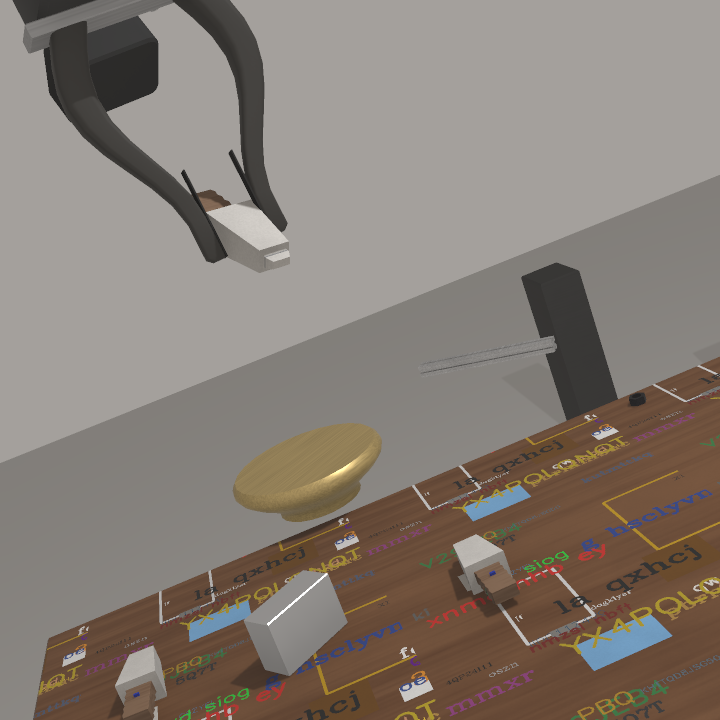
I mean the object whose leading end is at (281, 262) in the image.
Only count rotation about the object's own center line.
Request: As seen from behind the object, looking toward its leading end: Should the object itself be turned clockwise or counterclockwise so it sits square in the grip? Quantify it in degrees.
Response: Clockwise, 11°
